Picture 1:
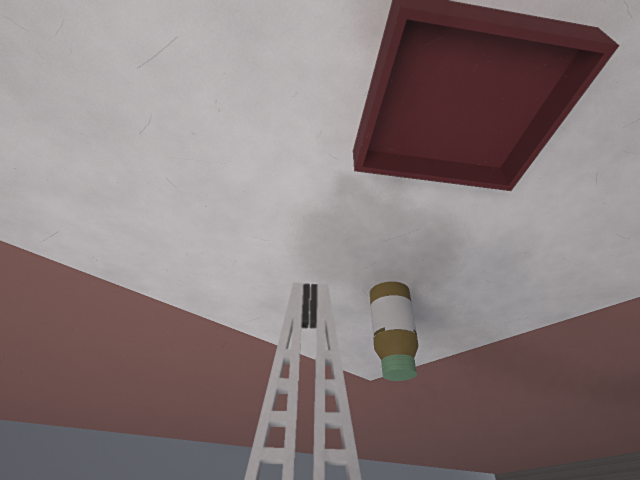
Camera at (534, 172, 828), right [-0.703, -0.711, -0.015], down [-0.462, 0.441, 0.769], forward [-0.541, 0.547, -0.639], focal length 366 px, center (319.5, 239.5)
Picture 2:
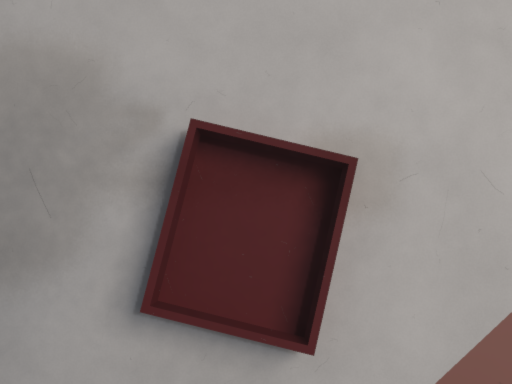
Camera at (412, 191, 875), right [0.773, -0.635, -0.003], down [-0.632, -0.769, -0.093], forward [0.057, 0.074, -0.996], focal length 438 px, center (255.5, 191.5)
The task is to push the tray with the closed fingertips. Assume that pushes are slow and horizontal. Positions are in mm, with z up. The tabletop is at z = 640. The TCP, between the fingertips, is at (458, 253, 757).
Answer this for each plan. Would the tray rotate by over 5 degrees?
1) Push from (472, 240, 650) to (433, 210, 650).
No
